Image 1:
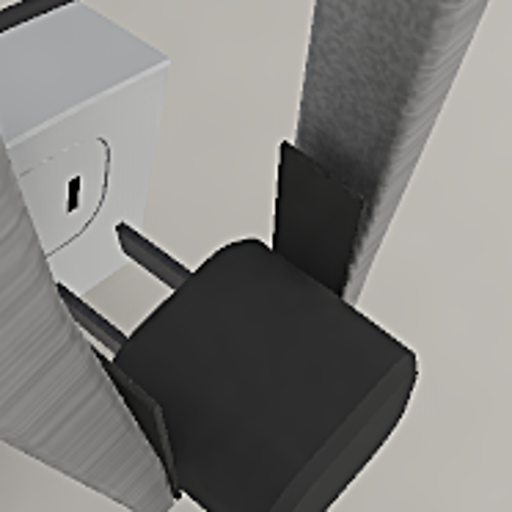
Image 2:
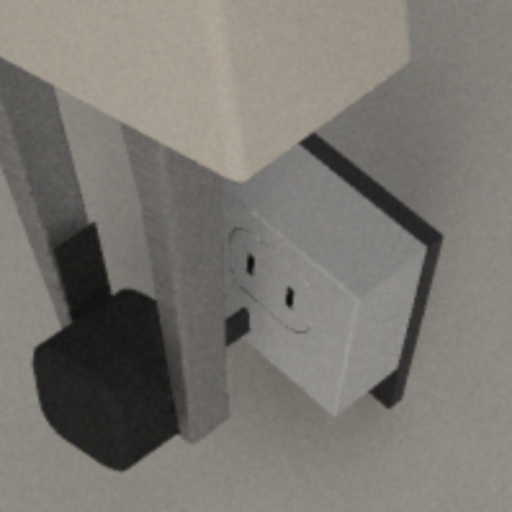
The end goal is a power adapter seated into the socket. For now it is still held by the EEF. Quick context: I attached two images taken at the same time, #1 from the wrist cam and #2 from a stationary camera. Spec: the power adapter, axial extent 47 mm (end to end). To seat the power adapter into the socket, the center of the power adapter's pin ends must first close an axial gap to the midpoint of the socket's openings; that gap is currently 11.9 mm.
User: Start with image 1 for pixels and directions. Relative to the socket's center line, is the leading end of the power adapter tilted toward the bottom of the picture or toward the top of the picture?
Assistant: Down
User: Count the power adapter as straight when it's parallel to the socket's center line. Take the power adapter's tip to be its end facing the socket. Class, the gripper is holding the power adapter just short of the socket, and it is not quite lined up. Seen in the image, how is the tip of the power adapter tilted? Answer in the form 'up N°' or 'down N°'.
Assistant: down 2°
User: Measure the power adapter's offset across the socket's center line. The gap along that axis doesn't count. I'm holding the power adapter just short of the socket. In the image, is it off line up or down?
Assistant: down
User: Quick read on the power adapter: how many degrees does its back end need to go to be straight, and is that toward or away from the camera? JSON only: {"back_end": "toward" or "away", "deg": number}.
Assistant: {"back_end": "away", "deg": 4}
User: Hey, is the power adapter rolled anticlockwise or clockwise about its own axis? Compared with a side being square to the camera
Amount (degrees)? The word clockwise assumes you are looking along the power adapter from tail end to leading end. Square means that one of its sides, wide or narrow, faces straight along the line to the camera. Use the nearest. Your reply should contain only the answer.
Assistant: Clockwise, 17 degrees
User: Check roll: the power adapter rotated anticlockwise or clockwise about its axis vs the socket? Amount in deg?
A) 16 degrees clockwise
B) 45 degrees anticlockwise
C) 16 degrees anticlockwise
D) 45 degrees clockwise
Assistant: C
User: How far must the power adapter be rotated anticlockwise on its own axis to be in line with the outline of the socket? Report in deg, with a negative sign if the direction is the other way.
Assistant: -16
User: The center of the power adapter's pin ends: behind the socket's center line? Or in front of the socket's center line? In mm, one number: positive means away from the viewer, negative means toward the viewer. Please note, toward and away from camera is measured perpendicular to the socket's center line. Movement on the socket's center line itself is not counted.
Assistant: 0
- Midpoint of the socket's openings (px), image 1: (42, 213)
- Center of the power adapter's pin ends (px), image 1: (89, 264)
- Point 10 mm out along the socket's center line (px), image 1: (87, 251)
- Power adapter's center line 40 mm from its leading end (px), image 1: (307, 435)
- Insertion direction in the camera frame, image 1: [-0.73, -0.65, 0.20]
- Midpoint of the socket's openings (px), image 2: (270, 281)
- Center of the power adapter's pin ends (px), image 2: (228, 306)
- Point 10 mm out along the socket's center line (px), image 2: (238, 304)
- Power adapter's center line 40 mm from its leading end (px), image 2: (97, 396)
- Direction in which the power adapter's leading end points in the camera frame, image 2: [0.75, -0.53, 0.39]
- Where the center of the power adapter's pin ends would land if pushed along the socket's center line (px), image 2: (266, 278)
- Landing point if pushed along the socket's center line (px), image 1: (35, 219)
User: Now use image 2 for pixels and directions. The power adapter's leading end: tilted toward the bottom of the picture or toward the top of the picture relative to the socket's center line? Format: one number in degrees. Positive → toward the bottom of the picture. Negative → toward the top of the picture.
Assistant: 2
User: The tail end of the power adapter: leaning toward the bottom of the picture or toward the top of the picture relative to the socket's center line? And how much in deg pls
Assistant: Up, 2 degrees
